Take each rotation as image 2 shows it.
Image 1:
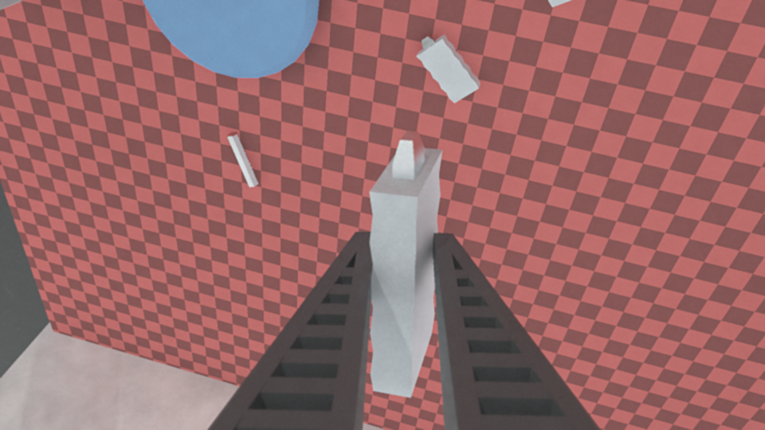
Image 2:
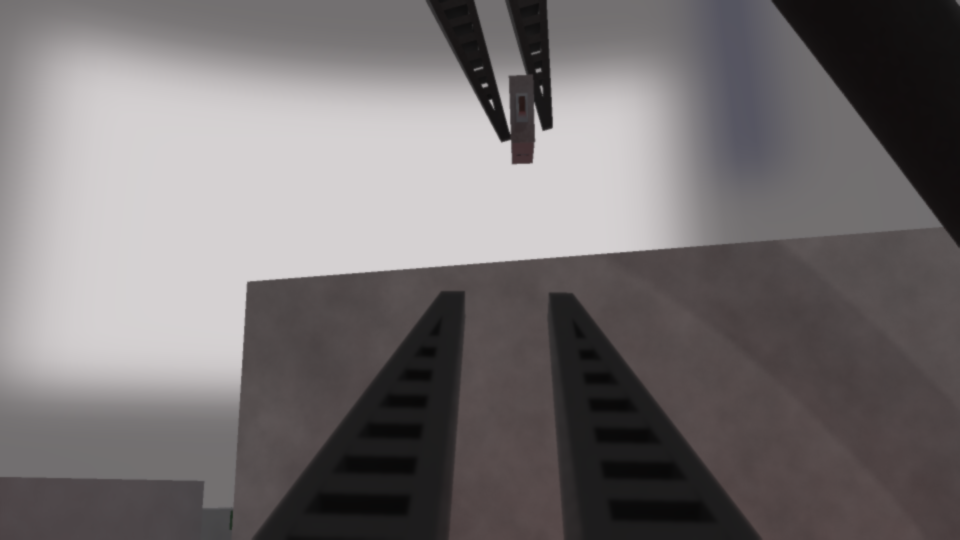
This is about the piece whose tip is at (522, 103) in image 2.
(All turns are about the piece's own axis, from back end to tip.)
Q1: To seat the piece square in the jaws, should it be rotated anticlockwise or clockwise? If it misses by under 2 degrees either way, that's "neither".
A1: anticlockwise
